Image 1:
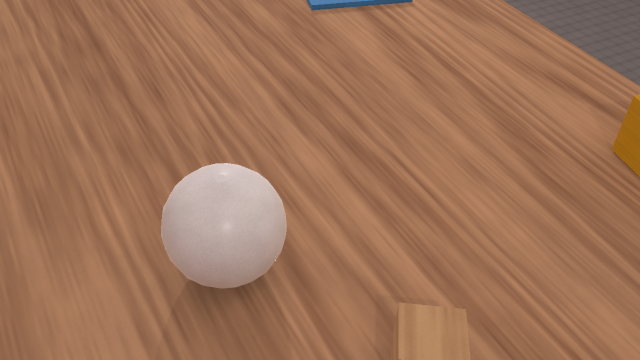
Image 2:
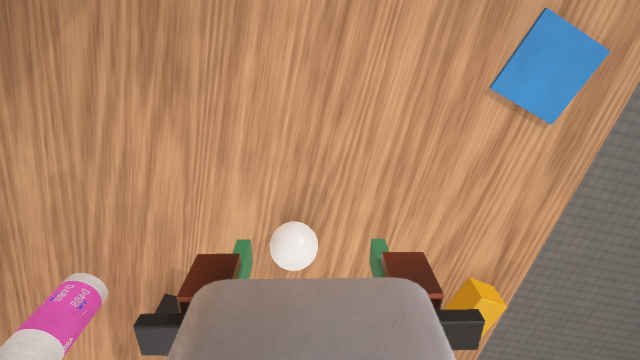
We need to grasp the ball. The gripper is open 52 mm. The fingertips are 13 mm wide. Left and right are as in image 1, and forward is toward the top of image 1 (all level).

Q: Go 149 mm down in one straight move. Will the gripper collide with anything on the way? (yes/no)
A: no
